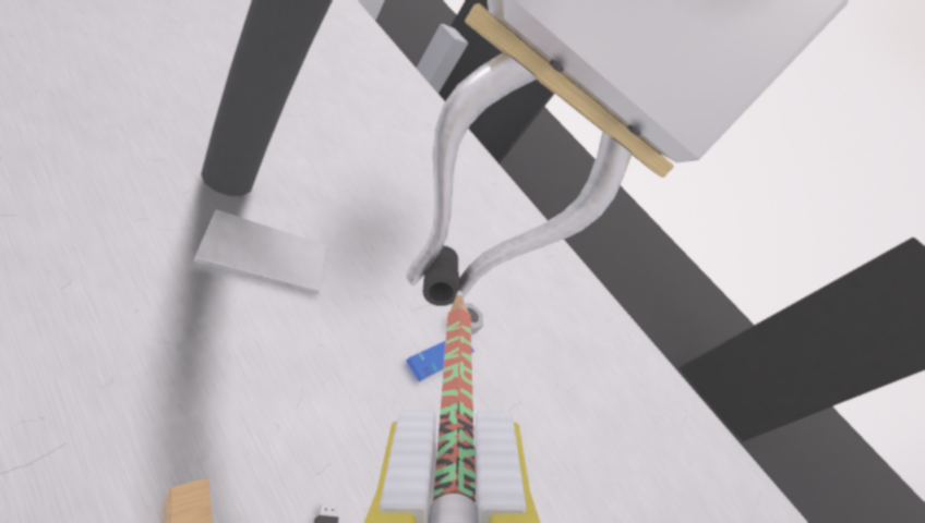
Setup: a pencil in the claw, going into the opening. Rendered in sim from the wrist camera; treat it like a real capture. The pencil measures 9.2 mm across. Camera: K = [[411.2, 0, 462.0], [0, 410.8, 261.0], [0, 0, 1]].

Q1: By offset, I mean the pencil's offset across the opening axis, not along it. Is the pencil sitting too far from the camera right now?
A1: No

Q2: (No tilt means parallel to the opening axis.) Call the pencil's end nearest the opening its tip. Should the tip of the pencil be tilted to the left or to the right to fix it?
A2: The tip should be tilted to the left.

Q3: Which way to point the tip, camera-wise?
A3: Toward the camera.

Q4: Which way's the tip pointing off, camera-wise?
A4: Away from the camera.

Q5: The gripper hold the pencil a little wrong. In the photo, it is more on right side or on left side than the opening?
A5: Right side

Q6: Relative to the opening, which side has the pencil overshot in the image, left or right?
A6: Right

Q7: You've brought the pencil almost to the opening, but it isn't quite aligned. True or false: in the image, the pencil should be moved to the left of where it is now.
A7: True
